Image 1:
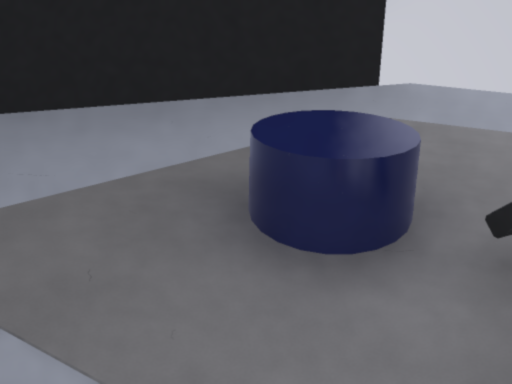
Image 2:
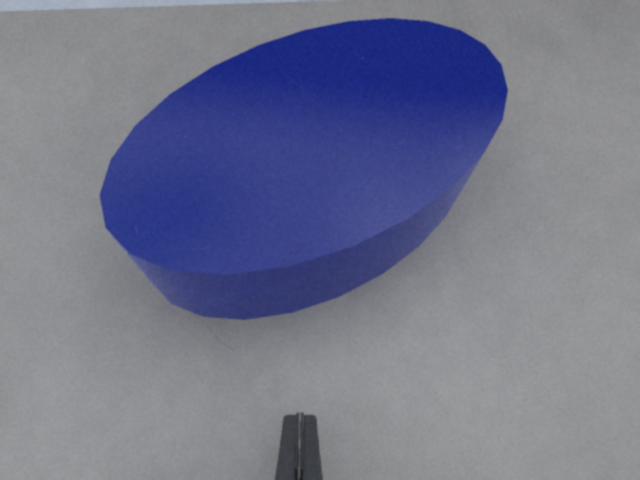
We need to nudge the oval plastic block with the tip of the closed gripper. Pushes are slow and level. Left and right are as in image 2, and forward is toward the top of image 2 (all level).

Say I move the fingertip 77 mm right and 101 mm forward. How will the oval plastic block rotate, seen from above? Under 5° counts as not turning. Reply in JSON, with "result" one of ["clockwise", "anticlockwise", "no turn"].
{"result": "no turn"}
